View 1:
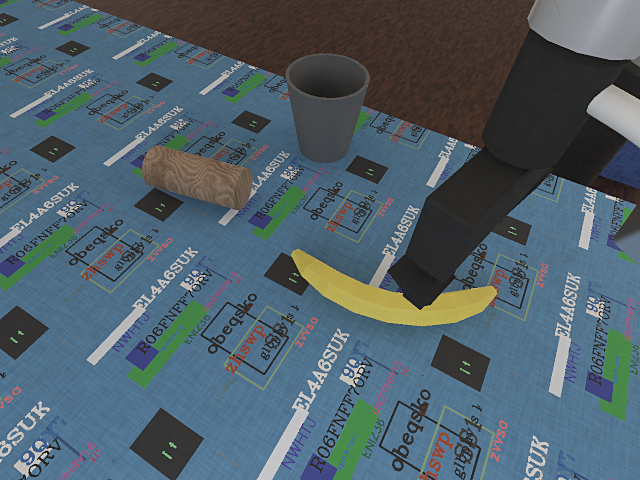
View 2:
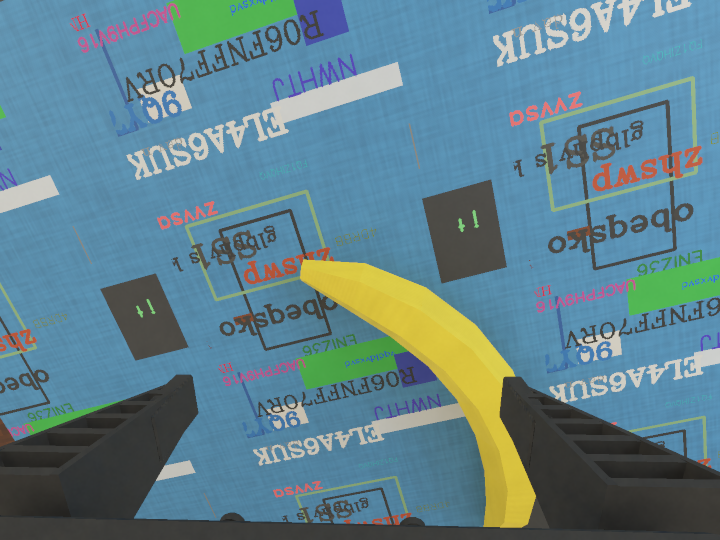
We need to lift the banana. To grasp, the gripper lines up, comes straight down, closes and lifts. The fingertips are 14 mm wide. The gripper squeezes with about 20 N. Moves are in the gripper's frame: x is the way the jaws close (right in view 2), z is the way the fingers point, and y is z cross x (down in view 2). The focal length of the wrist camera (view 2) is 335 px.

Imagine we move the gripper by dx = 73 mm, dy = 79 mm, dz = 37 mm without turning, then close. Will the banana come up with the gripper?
Yes
